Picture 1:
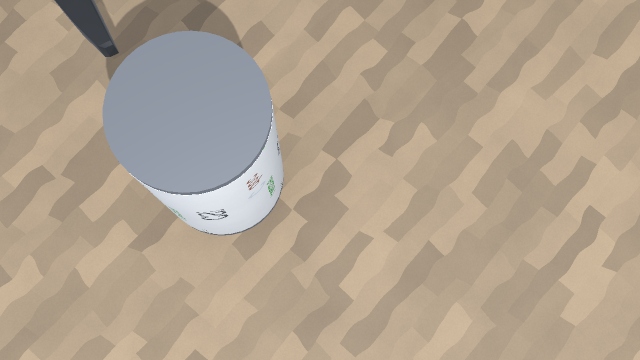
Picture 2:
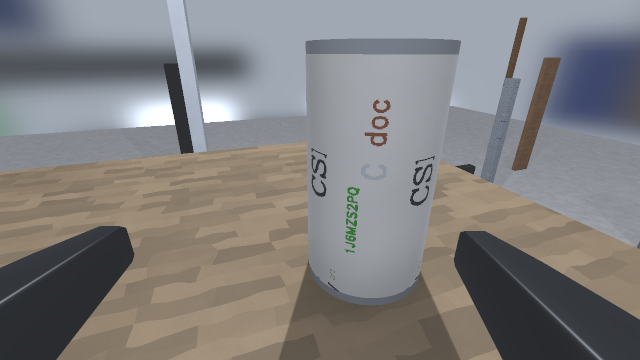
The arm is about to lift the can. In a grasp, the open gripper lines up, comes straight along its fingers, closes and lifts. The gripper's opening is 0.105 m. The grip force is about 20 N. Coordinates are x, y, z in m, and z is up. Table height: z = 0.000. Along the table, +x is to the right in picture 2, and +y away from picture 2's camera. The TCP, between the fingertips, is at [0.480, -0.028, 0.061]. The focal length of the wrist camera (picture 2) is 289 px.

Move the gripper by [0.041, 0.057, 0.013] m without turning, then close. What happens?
It's held firmly, and lifts cleanly.

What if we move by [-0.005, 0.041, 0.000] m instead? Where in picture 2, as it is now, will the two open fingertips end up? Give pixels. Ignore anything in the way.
[173, 187] and [405, 190]

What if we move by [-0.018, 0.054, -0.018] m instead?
[167, 208] and [369, 210]

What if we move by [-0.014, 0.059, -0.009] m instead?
[176, 189] and [377, 191]

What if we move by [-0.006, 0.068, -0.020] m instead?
[200, 199] and [385, 202]

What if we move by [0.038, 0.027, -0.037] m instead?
[269, 274] and [499, 278]
